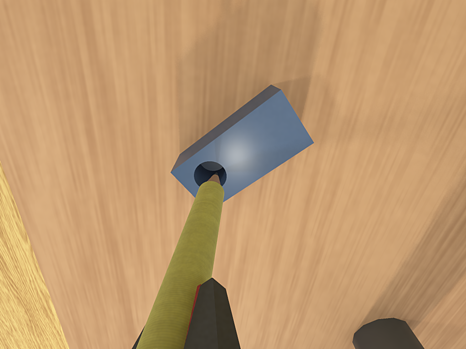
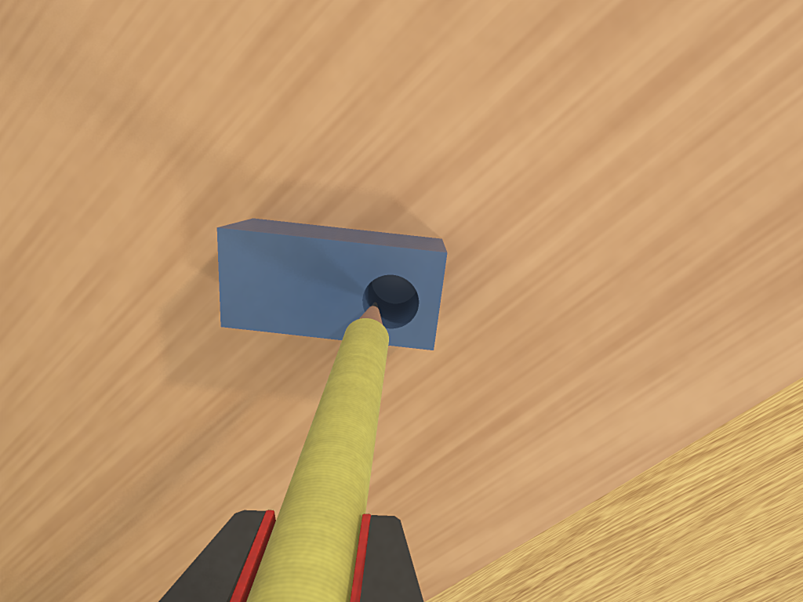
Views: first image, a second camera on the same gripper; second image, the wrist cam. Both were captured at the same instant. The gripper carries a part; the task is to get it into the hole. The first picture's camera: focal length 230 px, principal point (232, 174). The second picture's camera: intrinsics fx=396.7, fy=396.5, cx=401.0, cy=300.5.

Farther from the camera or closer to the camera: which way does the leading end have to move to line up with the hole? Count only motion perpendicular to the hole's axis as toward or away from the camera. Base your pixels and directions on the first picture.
Farther
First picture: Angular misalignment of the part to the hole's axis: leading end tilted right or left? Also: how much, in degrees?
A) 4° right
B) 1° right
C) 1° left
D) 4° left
A
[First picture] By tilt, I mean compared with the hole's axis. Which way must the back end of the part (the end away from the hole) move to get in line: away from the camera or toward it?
Away from the camera
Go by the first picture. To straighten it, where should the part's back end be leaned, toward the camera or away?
It should be leaned away from the camera.
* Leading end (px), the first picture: (216, 173)
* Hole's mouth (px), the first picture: (210, 176)
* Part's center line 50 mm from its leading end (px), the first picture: (203, 222)
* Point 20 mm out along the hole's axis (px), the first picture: (208, 193)
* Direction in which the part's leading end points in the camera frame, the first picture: [0.03, -0.38, 0.92]
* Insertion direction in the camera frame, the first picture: [-0.03, -0.44, 0.90]
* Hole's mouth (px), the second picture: (390, 302)
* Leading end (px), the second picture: (375, 304)
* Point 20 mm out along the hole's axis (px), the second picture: (386, 322)
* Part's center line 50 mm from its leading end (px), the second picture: (354, 389)
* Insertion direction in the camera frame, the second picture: [0.04, -0.30, 0.95]
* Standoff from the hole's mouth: 2.9 mm
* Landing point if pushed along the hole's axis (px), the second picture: (376, 301)
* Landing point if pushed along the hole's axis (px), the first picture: (216, 171)
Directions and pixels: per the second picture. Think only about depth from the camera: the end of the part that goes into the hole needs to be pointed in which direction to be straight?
Away from the camera
